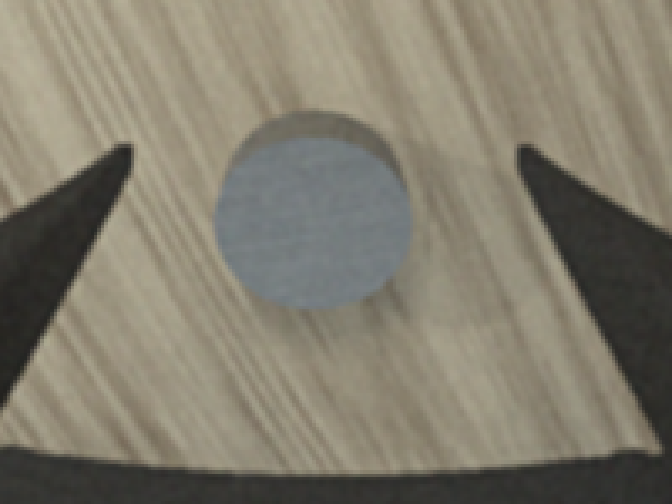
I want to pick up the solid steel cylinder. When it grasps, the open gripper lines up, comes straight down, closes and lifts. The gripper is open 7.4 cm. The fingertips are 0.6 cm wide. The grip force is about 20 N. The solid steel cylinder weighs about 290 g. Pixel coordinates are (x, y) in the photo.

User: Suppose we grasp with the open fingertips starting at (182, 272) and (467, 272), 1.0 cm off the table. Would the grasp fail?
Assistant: Yes.
